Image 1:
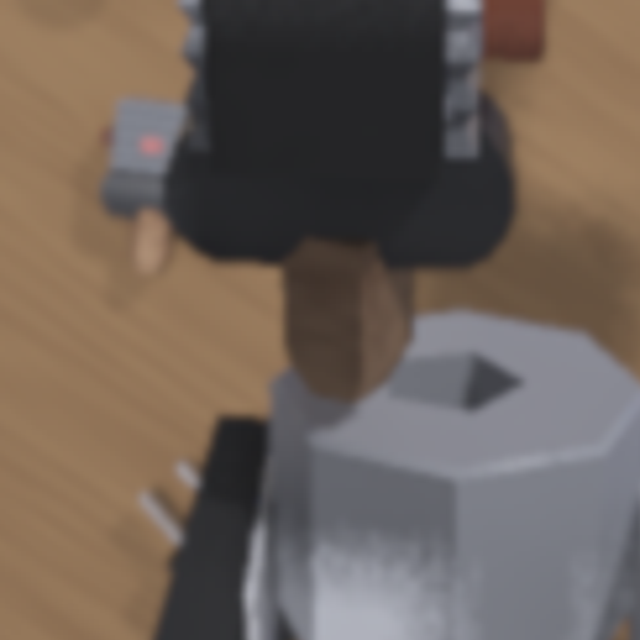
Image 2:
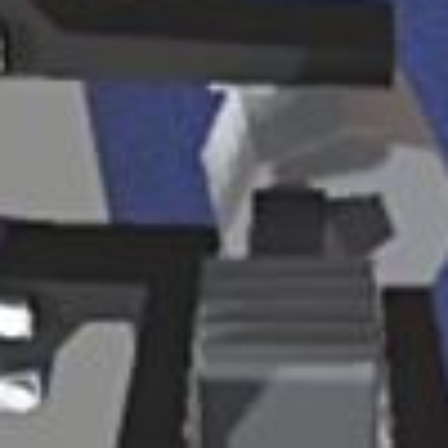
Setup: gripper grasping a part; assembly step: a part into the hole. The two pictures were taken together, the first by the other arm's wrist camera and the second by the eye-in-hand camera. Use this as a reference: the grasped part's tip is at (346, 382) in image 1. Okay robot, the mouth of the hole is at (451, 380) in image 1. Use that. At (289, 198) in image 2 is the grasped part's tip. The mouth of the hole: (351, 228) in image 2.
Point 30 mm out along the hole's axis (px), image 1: (461, 35)
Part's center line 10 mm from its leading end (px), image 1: (344, 275)
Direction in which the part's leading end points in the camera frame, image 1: [-0.02, 0.90, 0.43]
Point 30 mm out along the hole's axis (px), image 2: (406, 382)
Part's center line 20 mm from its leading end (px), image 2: (289, 300)
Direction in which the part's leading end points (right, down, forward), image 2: [-0.01, -0.43, 0.90]
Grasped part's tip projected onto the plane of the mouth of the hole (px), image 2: (284, 182)
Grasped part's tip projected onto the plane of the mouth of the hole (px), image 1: (346, 422)
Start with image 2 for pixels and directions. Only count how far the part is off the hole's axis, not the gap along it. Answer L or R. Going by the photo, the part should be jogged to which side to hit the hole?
R
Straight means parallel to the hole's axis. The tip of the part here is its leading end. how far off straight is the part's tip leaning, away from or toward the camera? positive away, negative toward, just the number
+3.3°
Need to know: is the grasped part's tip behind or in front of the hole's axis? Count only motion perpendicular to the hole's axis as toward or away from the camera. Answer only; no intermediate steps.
In front
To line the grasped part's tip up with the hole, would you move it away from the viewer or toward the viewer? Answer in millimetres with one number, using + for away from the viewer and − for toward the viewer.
10
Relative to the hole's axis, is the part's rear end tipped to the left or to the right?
Left
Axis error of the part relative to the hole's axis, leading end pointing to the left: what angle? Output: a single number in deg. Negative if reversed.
-9.5
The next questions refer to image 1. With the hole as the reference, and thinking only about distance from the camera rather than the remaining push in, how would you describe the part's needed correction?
Further from the camera
